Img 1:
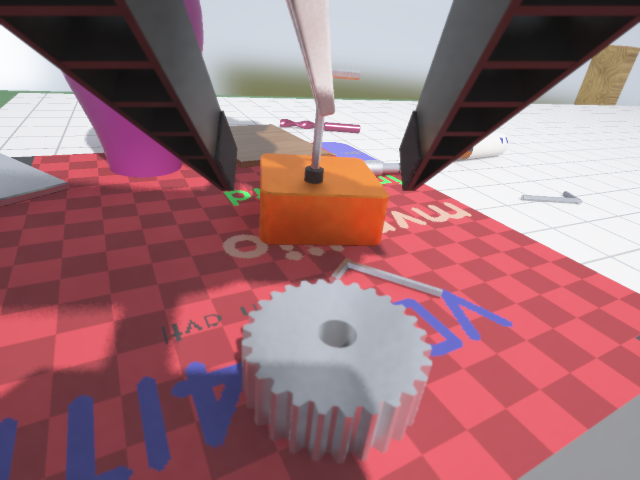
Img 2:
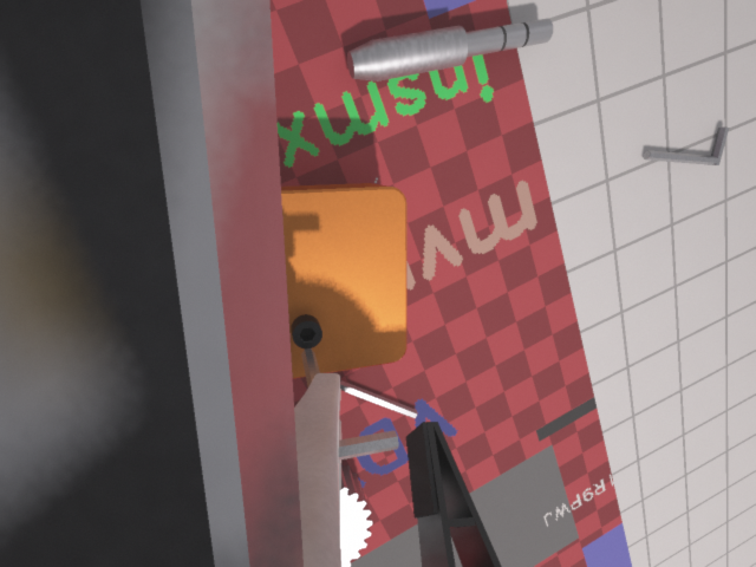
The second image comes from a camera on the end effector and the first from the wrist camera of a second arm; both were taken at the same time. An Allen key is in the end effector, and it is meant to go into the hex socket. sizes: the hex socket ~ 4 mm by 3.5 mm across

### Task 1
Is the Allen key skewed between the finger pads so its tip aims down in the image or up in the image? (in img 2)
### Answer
up

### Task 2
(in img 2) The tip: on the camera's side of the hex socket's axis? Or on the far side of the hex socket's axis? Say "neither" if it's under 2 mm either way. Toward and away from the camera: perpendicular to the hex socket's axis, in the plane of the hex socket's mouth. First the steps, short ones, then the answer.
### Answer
Img 2: tip at [307, 353], hex socket at [307, 335]
Img 1: tip at [315, 168], hex socket at [314, 168]
Let g be the gap along the axis, d the offset away from img 2's camera, and s the offset to the right in img 2
s ≈ -1.2 mm
In img 2 it looks 4.4 mm out along the axis: 0.41 g + 0.91 d + 0.01 s = 4.4
In img 1 it looks 0.1 mm out along the axis: 0.95 g - 0.29 d + 0.1 s = 0.1
Solving: g = 1.5 mm, d = 4.2 mm
=> far side
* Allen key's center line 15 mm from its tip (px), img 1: [318, 130]
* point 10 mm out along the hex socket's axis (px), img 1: [316, 143]
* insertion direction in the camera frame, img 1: [-0.09, 0.87, 0.48]
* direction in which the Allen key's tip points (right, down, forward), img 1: [-0.09, 0.83, 0.55]
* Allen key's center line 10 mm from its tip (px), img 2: [313, 374]
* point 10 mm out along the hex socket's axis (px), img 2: [312, 352]
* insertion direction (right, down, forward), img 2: [-0.28, -0.27, 0.92]
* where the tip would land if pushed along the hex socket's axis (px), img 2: [307, 350]
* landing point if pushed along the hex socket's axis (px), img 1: [314, 172]
